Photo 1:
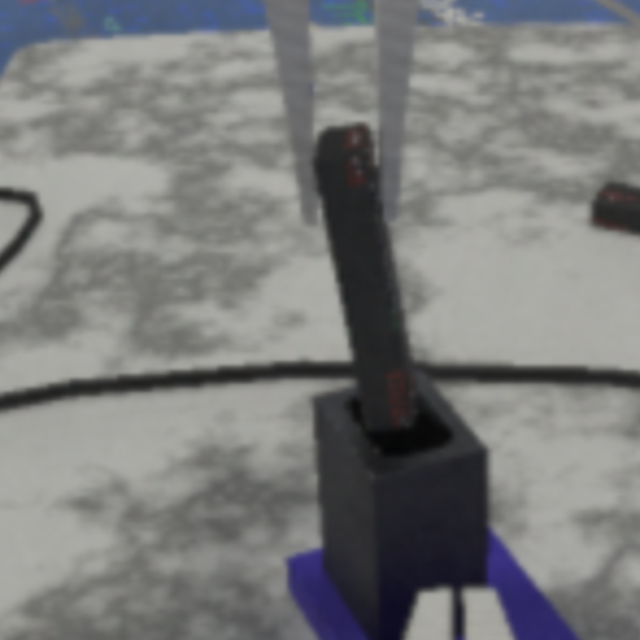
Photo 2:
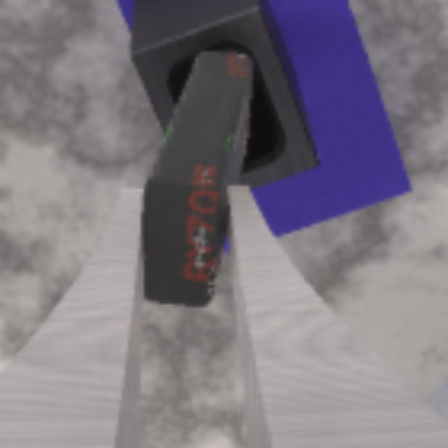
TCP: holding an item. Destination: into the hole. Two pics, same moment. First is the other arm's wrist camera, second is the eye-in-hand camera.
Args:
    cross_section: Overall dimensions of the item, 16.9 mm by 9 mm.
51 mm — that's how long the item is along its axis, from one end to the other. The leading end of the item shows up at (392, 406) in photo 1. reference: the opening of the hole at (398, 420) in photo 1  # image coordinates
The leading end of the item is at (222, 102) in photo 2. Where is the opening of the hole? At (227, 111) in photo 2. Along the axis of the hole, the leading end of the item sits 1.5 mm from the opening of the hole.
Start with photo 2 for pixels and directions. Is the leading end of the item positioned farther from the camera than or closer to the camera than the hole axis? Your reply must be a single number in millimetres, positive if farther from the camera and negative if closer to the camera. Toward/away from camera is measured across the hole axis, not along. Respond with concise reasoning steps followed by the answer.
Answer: Photo 2: tip at (222, 102), hole at (227, 111)
Photo 1: tip at (392, 406), hole at (398, 420)
Let g be the gap along the axis, d the offset away from photo 2's camera, and s the offset to the right in photo 2
s ≈ -0.7 mm
In photo 2 it looks -1.6 mm out along the axis: 0.4 g + 0.92 d = -1.6
In photo 1 it looks 2.5 mm out along the axis: 0.84 g - 0.54 d + 0.07 s = 2.5
Solving: g = 1.5 mm, d = -2.4 mm
Answer: -2.4
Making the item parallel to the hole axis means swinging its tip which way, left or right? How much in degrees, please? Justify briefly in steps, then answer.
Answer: Tip at (222, 102)
50 mm back along its center line: (180, 241)
If it were straight, that would be at (237, 265)
The difference has a component of 54.8 px left
At about 8.35 px/mm, that's 54.8 / 8.35 = 6.6 mm
Its rear end leans asin(6.6 / 50) = 8° that way, so its tip points right
Answer: 8 deg left
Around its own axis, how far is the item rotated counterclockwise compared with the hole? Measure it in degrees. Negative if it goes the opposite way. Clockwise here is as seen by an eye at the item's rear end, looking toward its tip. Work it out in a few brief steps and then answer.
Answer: Across its tip, its midline runs from (197, 99) to (246, 104)
Matched to the hole, that would run from (198, 109) to (245, 94)
So it's rolled about 24° clockwise
Answer: -24
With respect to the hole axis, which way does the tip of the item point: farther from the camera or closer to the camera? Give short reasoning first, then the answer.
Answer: Tip at (222, 102)
50 mm back along its center line: (180, 241)
If it were straight, that would be at (237, 265)
The difference has a component of 27.2 px closer to the camera
At about 7.19 px/mm, that's 27.2 / 7.19 = 3.8 mm
Its rear end leans asin(3.8 / 50) = 4° that way, so its tip points farther from the camera
Answer: Farther
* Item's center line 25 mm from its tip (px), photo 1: (368, 281)
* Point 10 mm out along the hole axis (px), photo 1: (396, 372)
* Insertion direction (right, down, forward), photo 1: [0.01, 0.78, 0.63]
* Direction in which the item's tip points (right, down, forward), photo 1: [0.15, 0.80, 0.58]
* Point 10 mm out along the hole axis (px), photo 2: (230, 137)
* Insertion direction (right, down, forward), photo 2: [0.00, -0.46, 0.89]
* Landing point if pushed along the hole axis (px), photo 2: (221, 98)
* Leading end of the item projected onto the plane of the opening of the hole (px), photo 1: (392, 413)
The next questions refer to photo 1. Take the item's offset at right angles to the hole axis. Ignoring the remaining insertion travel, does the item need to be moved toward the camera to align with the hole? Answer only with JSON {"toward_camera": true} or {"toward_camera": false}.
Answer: {"toward_camera": true}
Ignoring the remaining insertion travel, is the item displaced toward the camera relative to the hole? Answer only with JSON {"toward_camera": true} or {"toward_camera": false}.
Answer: {"toward_camera": false}
